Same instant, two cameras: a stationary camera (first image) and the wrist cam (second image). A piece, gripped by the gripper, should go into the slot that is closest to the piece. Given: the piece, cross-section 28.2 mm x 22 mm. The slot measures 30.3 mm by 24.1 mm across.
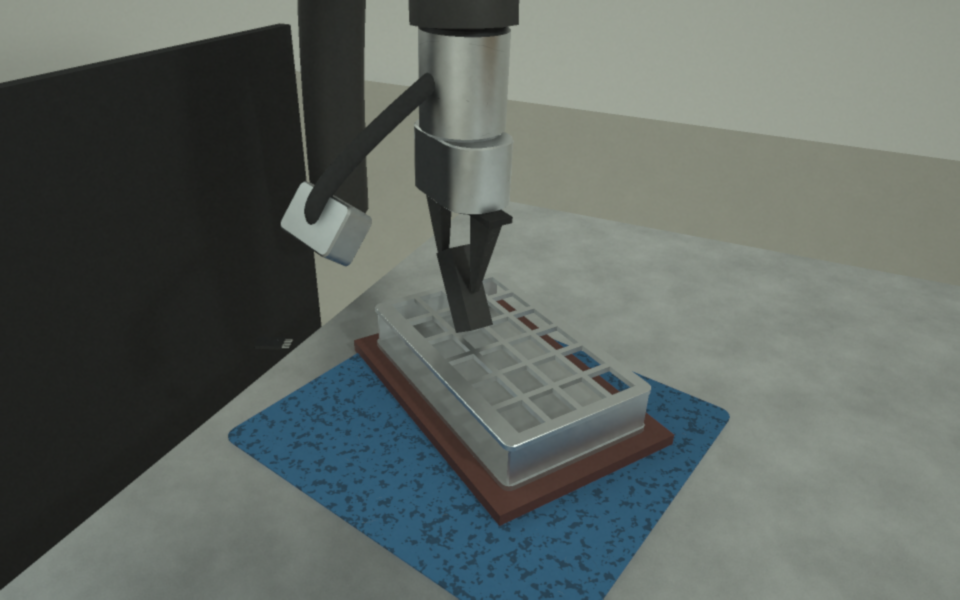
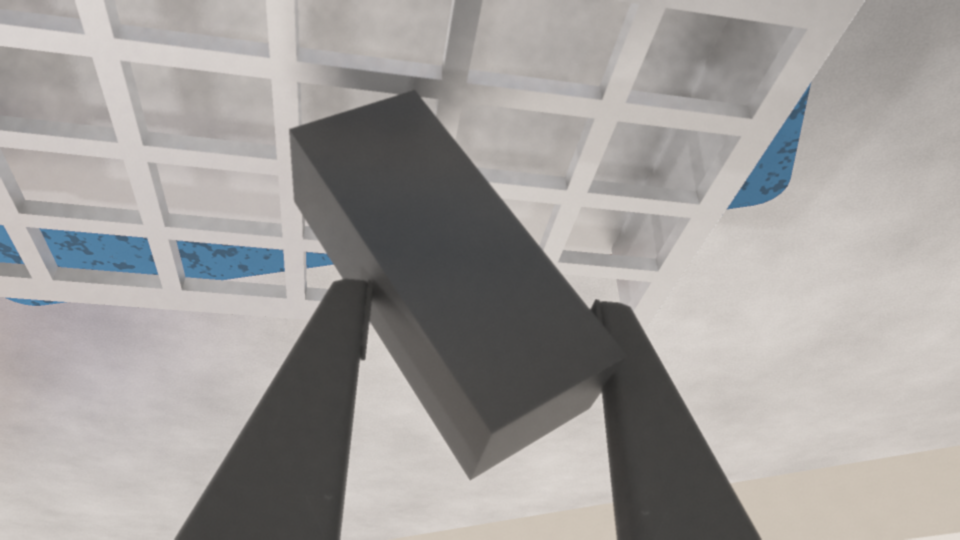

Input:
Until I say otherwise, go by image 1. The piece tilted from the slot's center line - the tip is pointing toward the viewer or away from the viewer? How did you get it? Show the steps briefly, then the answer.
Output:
If it were straight, the piece would be seen about 58° from end-on
It's seen about 87° from end-on
Its rear end leans 87 - 58 = 29° away from the viewer, so its tip points toward the viewer
=> Toward
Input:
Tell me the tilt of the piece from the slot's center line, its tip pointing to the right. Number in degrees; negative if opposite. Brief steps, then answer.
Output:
Tip at (474, 328)
50 mm back along its center line: (460, 272)
If it were straight, that would be at (475, 277)
The difference has a component of 15.8 px to the left
At about 1.19 px/mm, that's 15.8 / 1.19 = 13.3 mm
Its rear end leans asin(13.3 / 50) = 15° that way, so its tip points to the right
=> +15
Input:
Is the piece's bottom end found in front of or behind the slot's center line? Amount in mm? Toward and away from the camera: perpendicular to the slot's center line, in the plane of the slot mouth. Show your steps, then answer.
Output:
Image 1: tip at (474, 328), slot at (478, 336)
Image 2: tip at (353, 146), slot at (366, 132)
Let g be the gap along the axis, d the offset away from image 1's camera, and s the offset to the right in image 1
s ≈ -3.5 mm
In image 1 it looks 6.5 mm out along the axis: 0.84 g + 0.54 d = 6.5
In image 2 it looks -2.4 mm across the axis (right is positive): 0.86 d - 0.51 s = -2.4
Solving: g = 10.9 mm, d = -4.9 mm
=> 4.9 mm in front
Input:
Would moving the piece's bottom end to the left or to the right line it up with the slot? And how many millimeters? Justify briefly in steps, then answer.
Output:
Tip at (474, 328), slot at (478, 336)
Gap along the axis ≈ 10.9 mm
Pushed straight in, it lands at (474, 339)
Its miss has a component of 4.0 px to the left
Scale that way ≈ 1.15 px/mm
Offset = 4.0 / 1.15 = 3.5 mm
=> 3.5 mm right
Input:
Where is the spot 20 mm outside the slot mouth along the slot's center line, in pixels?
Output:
(478, 317)
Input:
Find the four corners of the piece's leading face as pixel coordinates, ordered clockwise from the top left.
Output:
(455, 333), (477, 327), (493, 324), (471, 330)
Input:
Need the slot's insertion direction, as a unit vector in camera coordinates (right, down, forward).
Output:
[-0.03, 0.87, 0.50]
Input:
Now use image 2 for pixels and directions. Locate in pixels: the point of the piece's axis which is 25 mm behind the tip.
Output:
(412, 230)
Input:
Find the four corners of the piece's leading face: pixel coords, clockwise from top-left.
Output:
(288, 128), (414, 89), (406, 161), (293, 201)
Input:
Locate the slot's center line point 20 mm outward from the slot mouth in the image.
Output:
(359, 196)
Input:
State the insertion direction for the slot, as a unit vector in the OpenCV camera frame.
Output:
[-0.02, -0.80, 0.60]
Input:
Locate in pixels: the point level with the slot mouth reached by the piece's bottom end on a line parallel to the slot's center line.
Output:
(357, 112)
